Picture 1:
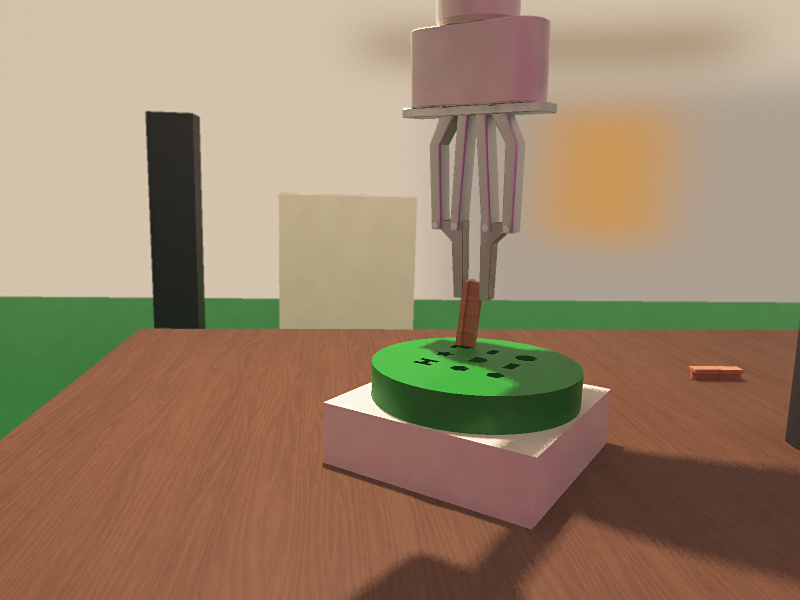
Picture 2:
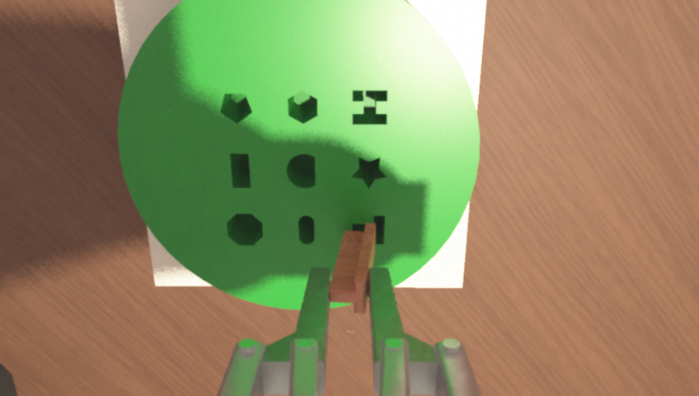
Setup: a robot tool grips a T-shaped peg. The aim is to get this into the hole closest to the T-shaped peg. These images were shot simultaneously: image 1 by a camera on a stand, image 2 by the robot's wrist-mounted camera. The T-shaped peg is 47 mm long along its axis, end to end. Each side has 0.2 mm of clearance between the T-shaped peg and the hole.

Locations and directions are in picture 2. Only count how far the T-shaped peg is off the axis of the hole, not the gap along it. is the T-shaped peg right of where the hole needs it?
no

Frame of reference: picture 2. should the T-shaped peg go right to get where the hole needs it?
yes

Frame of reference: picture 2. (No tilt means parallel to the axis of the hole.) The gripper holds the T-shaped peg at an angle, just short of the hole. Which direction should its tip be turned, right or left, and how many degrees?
Left, 5 degrees

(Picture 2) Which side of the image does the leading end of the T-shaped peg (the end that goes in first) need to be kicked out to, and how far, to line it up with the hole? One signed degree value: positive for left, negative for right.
5°

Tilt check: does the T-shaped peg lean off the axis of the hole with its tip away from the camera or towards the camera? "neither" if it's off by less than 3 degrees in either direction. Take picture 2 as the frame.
neither

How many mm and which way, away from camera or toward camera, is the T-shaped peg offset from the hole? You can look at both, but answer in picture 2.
1.9 mm away from the camera.

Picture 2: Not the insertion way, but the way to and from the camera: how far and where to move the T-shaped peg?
1.9 mm closer to the camera

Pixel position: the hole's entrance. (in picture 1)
[461, 346]

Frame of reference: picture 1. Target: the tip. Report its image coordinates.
[466, 345]

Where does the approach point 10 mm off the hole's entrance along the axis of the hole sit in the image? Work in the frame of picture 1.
[461, 333]

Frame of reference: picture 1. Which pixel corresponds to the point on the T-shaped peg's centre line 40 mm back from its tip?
[473, 291]

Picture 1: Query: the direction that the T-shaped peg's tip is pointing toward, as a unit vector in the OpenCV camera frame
[-0.10, 0.96, 0.24]

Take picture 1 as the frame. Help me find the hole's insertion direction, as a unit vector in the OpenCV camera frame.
[-0.03, 0.98, 0.18]

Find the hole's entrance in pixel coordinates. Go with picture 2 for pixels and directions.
[368, 230]

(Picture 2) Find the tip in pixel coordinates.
[360, 235]

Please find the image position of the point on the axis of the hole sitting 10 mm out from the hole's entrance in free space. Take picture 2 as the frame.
[368, 241]

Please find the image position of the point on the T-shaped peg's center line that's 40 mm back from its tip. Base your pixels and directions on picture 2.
[349, 286]

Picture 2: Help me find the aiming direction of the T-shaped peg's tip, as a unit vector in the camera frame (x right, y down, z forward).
[0.11, -0.37, 0.92]

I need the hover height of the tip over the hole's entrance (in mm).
0.7 mm

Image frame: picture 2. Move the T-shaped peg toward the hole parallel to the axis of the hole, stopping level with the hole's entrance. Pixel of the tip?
[360, 234]

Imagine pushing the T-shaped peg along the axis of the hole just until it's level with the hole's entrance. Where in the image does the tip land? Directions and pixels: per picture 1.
[466, 346]

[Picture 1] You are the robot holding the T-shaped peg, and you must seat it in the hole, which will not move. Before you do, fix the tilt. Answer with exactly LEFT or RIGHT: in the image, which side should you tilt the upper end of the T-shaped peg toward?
LEFT

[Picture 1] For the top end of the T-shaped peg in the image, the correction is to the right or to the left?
left

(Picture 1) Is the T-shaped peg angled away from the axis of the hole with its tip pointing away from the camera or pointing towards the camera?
away
